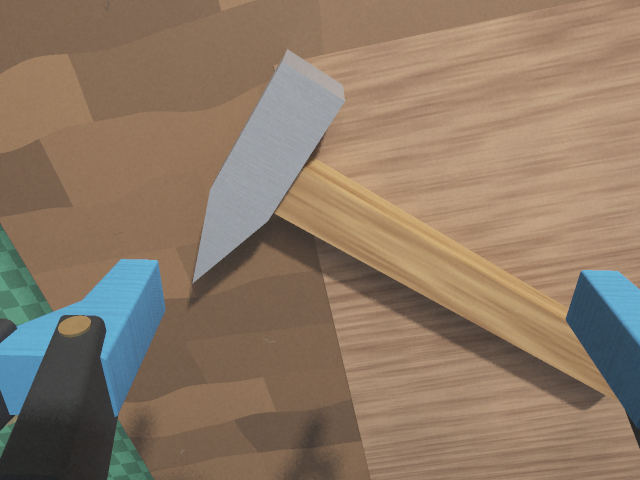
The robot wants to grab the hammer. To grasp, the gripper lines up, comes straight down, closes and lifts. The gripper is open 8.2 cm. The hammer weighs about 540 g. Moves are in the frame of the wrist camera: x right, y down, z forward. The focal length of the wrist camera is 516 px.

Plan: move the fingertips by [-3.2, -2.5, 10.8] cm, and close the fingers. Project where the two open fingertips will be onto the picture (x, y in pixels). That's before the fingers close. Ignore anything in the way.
[164, 201] and [365, 206]

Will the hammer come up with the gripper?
No

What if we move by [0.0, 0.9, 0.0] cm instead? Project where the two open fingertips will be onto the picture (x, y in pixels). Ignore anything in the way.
[162, 329] and [572, 339]

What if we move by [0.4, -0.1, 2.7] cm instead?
[209, 272] and [534, 280]

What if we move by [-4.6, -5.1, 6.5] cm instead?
[82, 112] and [334, 118]

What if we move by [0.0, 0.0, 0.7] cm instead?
[171, 283] and [557, 292]

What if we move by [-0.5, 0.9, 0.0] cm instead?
[138, 331] and [549, 340]

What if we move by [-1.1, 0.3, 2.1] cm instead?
[142, 290] and [484, 298]
